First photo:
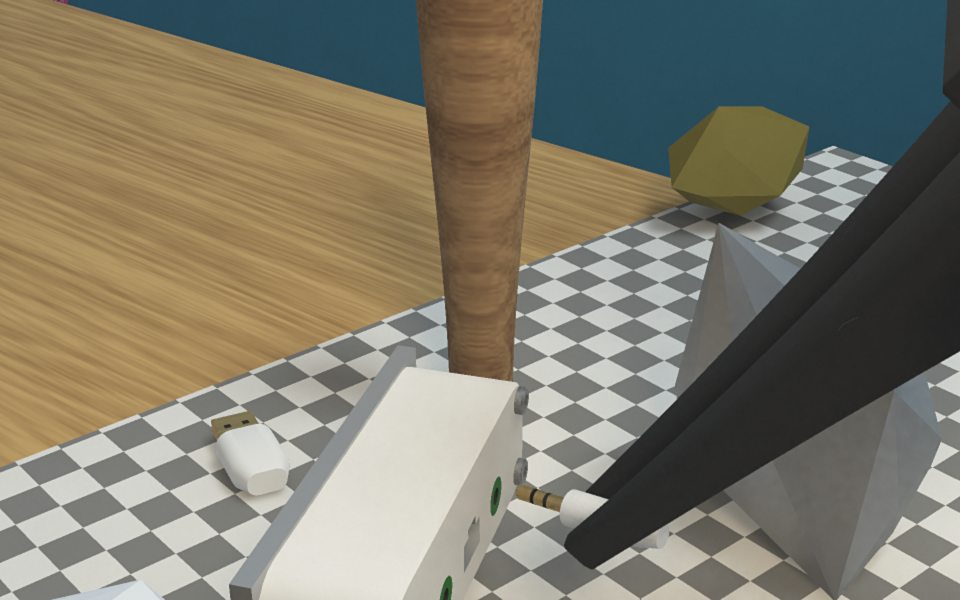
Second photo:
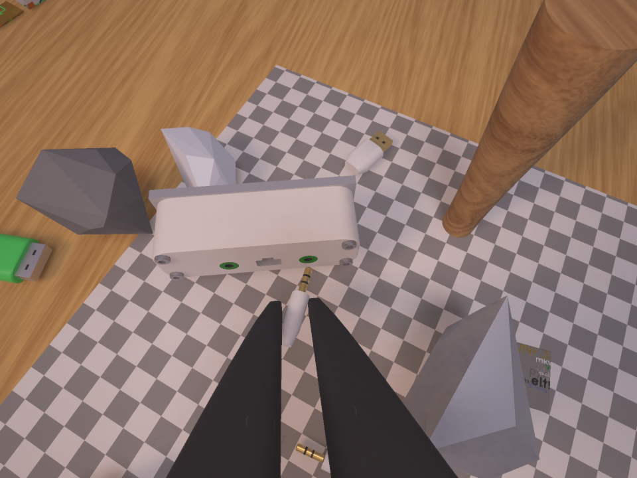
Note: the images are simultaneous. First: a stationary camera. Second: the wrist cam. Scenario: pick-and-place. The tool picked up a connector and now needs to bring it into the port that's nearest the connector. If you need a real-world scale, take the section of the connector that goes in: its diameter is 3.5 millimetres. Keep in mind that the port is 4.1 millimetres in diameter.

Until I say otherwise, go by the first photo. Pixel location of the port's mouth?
[495, 496]
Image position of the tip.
[518, 491]
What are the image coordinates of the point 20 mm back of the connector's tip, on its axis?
[592, 514]
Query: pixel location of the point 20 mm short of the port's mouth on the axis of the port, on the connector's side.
[581, 510]
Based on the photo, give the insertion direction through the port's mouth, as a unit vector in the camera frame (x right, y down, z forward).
[-0.96, -0.13, 0.25]
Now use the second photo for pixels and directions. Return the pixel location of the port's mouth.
[308, 259]
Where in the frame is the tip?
[309, 268]
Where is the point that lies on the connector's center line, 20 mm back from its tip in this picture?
[297, 306]
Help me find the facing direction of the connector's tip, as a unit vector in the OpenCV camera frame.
[0.26, -0.82, 0.51]
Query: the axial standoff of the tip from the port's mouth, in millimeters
5.4
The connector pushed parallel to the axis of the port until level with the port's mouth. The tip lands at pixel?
[308, 257]
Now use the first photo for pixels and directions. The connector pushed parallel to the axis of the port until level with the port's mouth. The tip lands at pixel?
[495, 487]
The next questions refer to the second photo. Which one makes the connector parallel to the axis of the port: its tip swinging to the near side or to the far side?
Near side
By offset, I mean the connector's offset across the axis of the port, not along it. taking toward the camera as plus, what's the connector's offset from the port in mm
+2.4 mm
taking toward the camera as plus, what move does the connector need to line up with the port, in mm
-2.4 mm
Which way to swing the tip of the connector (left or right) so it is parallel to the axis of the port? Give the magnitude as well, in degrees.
20 degrees left
